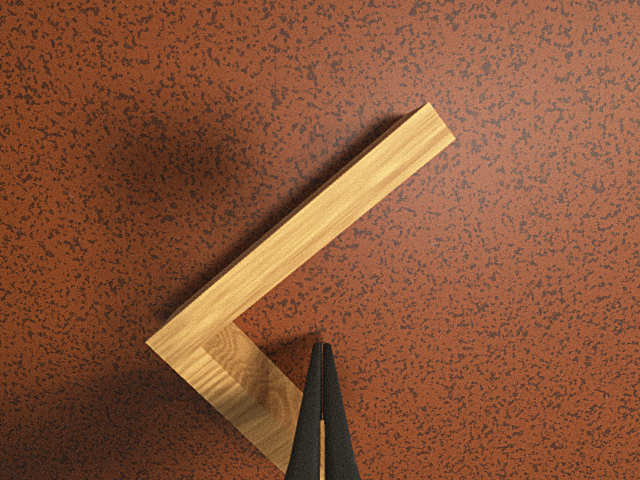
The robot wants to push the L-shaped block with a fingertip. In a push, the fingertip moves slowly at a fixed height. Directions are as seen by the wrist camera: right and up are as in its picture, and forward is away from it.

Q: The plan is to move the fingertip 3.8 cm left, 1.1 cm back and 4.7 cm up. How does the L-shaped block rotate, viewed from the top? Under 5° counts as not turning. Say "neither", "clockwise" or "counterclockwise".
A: neither

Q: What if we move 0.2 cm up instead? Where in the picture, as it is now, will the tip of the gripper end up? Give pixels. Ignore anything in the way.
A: (322, 342)

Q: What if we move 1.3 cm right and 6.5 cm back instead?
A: (368, 414)

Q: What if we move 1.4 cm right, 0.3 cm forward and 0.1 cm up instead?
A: (350, 343)

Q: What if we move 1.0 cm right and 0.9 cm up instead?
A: (343, 327)
